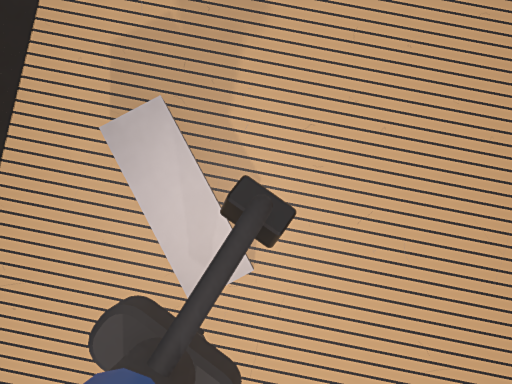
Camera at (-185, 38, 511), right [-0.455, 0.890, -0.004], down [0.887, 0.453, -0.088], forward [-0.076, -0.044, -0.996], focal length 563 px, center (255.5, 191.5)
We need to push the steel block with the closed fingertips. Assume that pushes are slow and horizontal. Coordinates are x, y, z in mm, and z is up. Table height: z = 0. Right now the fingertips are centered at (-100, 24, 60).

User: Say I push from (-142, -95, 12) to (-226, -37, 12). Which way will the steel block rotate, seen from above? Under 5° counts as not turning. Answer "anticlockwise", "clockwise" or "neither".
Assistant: clockwise
